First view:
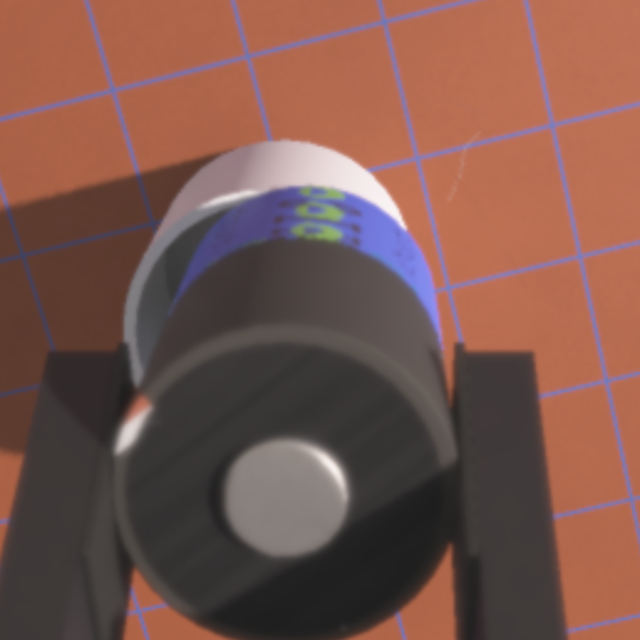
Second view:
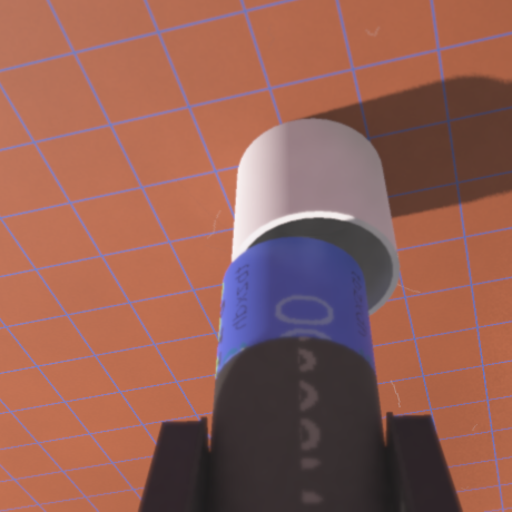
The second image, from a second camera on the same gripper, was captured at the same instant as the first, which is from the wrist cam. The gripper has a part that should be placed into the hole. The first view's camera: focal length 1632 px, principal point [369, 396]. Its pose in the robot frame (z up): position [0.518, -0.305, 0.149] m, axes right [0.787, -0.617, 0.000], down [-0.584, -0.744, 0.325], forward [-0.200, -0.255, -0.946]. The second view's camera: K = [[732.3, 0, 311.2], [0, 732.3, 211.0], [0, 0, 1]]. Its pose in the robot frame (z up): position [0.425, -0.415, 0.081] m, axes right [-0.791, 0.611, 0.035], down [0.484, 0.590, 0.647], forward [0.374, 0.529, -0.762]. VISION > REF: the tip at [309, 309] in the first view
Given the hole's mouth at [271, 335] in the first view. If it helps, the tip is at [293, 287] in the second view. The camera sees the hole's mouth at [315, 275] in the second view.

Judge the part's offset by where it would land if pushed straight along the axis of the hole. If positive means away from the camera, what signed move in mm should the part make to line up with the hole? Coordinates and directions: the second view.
-2.8 mm

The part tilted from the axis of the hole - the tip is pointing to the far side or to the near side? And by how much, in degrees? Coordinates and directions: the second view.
0°

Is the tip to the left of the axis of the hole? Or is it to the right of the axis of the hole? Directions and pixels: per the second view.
Left

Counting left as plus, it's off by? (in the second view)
4.1 mm
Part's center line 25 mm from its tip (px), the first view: [299, 386]
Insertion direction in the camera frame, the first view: [0.00, -0.32, 0.95]
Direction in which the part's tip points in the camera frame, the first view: [0.00, -0.32, 0.95]
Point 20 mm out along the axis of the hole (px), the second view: [320, 364]
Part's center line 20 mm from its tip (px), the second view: [295, 377]
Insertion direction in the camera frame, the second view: [-0.04, -0.65, 0.76]
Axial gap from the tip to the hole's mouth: 0.2 mm
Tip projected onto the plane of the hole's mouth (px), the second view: [293, 287]
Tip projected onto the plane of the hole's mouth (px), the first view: [309, 308]
